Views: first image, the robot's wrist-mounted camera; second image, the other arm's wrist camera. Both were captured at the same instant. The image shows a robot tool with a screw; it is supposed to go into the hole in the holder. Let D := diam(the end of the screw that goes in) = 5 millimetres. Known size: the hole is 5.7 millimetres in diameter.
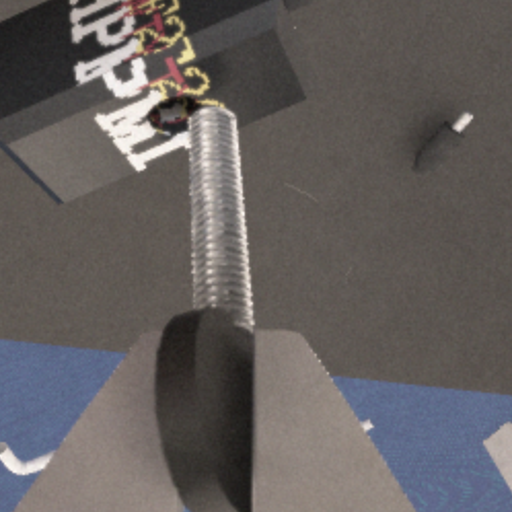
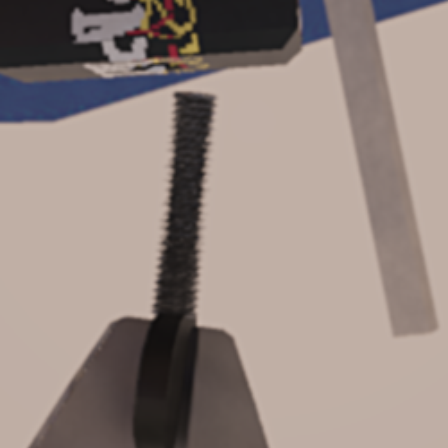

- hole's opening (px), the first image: (176, 119)
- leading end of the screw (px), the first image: (212, 121)
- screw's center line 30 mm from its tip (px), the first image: (230, 431)
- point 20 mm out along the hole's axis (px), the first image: (211, 282)
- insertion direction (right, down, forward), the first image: [-0.22, -0.67, 0.70]
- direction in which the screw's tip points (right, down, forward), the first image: [-0.08, -0.71, 0.69]
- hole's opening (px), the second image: (159, 67)
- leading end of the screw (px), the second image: (195, 94)
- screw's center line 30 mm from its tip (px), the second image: (167, 385)
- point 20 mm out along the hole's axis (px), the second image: (168, 256)
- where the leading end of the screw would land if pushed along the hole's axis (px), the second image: (194, 63)
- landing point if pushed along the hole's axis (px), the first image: (206, 99)

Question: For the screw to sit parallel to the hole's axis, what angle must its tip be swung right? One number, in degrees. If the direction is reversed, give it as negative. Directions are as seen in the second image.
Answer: -8.6

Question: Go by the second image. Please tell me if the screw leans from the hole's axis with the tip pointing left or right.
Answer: right

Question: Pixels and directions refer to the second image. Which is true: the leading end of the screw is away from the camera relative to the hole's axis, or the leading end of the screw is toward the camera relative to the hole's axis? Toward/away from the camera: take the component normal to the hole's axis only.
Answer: toward

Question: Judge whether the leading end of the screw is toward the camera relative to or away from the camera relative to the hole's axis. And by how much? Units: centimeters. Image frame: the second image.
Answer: toward, 0.15 cm

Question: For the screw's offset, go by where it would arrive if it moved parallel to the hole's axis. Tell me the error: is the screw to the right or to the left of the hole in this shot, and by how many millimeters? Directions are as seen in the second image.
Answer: To the right, 3.7 millimeters
